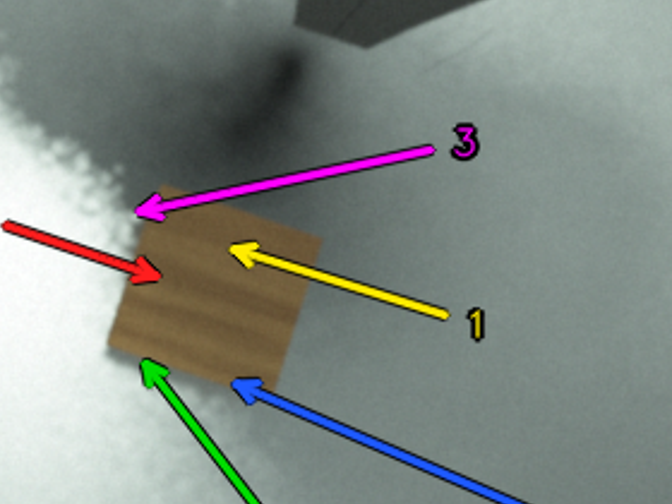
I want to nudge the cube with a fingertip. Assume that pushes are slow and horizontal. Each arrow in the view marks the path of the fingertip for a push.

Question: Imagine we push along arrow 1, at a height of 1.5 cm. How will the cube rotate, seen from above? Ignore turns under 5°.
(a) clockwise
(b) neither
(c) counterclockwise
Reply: c
